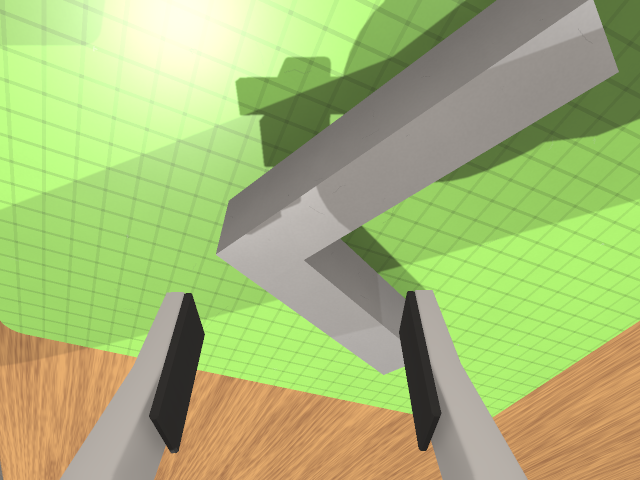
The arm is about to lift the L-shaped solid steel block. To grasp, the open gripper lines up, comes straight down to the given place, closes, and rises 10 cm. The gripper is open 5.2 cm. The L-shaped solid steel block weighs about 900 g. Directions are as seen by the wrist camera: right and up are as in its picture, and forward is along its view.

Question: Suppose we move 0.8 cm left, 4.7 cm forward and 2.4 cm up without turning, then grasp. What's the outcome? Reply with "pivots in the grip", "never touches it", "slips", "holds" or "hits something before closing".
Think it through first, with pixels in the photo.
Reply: Open fingertips: (212, 226) and (354, 224)
Their height above the table: 1.0 cm
Way in: clear.
The fingers overlap it by 1.9 cm from their tips.
Width at the pads: 3.7 cm
Once gripped, the pads press on it about 20° from head-on.
Weight: about 900 g
Center of mass: (364, 219), 3.1 cm horizontally from the middle of where it's gripped
The pads can hold that.
Answer: holds
